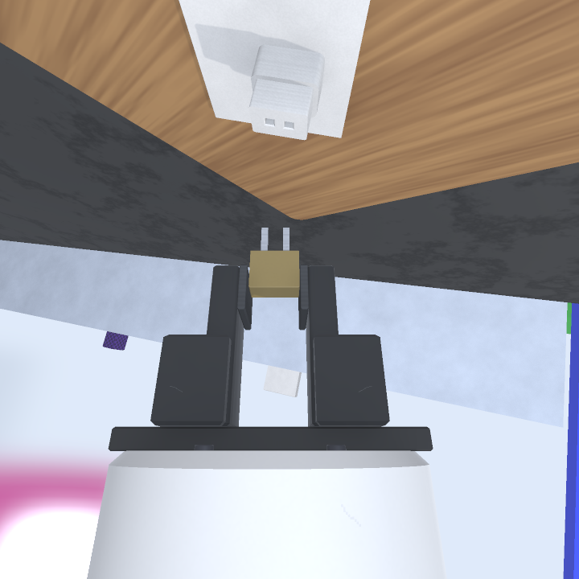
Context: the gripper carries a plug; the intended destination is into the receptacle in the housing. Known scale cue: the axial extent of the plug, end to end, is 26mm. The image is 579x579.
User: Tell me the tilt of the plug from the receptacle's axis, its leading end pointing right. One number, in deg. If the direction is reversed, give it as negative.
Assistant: -9

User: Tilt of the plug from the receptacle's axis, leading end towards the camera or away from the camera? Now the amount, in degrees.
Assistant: Away, 15 degrees

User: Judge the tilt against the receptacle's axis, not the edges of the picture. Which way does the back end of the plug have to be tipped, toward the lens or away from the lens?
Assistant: Away from the lens

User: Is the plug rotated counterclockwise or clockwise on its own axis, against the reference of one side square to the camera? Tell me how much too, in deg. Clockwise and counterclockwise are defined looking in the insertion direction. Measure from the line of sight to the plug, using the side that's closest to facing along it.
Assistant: Counterclockwise, 2 degrees

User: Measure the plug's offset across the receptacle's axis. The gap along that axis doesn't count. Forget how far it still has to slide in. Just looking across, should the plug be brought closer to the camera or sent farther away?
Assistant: farther away
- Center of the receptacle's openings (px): [278, 124]
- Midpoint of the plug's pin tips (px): [275, 229]
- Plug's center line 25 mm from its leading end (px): [274, 289]
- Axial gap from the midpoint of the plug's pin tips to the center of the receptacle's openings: 4.54 cm
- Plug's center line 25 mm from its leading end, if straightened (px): [261, 293]
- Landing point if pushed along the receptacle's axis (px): [298, 125]
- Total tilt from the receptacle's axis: 17 degrees
